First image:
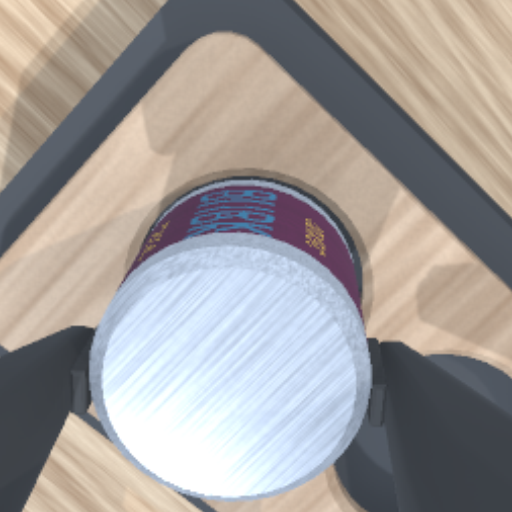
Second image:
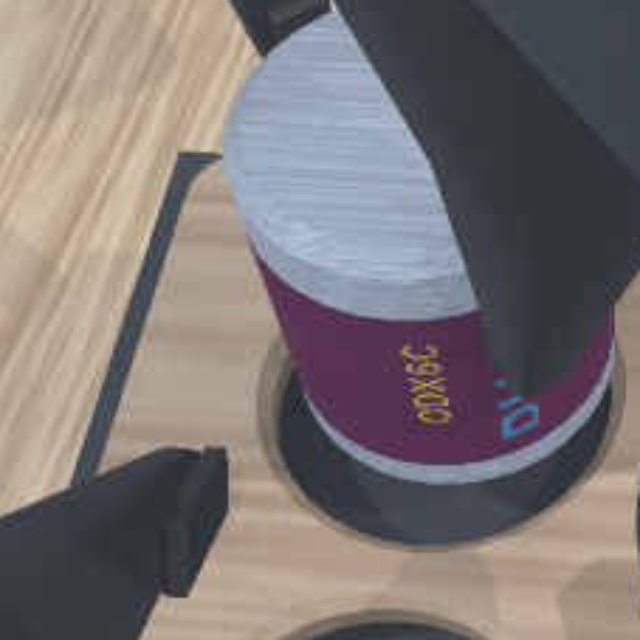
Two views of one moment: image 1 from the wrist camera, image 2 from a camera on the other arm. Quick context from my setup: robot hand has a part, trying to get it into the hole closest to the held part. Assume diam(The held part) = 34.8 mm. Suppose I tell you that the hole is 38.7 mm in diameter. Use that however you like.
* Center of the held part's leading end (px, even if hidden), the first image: [248, 281]
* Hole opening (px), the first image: [249, 291]
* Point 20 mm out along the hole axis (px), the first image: [241, 336]
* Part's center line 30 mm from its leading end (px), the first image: [235, 355]
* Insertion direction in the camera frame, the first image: [-0.05, -0.34, 0.94]
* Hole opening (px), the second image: [441, 386]
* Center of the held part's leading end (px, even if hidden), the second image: [459, 356]
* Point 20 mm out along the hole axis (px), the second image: [418, 280]
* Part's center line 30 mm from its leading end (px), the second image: [425, 180]
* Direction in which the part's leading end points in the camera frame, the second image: [0.02, 0.54, 0.84]
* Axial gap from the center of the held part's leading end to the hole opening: 3 mm
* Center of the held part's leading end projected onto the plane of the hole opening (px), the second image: [463, 373]
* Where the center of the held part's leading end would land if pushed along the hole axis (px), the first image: [249, 274]
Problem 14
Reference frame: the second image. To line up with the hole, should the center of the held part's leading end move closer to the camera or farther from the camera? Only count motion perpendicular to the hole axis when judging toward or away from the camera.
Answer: Closer
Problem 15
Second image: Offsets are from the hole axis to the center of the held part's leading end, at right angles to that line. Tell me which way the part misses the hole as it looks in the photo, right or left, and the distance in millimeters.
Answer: Right, 3 millimeters
